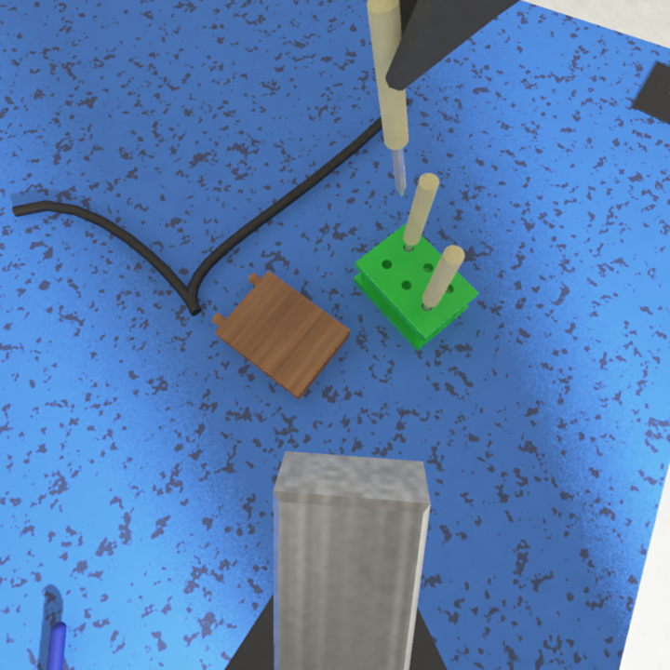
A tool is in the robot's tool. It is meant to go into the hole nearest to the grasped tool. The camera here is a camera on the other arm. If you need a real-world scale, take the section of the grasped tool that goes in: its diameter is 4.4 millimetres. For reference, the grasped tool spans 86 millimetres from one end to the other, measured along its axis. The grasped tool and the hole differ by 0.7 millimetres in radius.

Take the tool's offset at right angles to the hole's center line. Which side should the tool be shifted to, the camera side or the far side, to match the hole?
The camera side, 2 mm.
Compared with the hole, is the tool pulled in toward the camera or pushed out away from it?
Pushed out
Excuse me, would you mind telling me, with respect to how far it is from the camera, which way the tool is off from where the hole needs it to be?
Too far from the camera
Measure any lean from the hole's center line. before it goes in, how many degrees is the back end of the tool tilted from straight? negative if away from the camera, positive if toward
-3°
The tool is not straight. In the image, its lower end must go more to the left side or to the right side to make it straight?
left
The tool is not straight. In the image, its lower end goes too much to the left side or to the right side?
right
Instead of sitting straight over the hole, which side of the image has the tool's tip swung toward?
Right
